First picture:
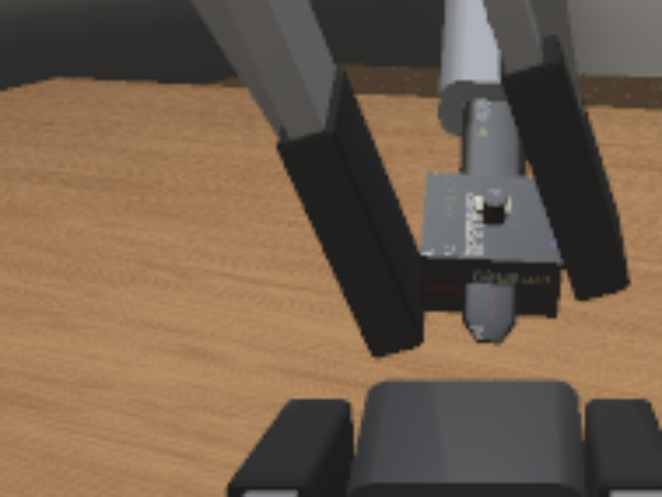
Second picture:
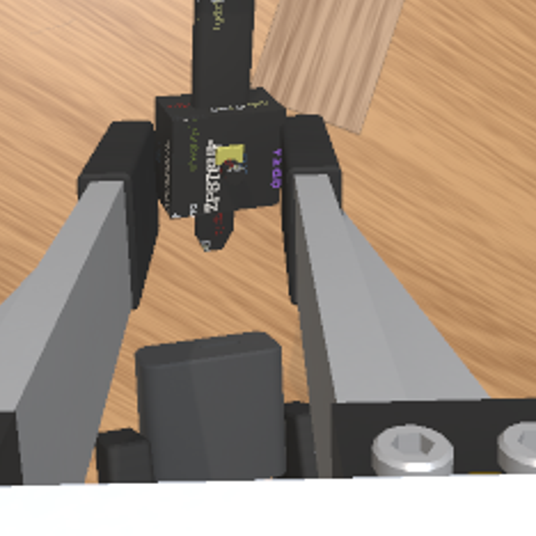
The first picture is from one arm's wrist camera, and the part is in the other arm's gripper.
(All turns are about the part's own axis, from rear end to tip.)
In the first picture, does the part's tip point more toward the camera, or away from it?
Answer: Toward
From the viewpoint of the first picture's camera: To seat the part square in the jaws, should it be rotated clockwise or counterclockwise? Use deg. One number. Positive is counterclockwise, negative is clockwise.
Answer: 21
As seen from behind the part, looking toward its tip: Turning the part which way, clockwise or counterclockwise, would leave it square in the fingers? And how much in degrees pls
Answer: 21° clockwise
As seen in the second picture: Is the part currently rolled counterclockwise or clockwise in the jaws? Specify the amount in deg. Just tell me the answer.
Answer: 21° counterclockwise
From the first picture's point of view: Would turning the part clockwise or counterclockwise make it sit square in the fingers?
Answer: Counterclockwise
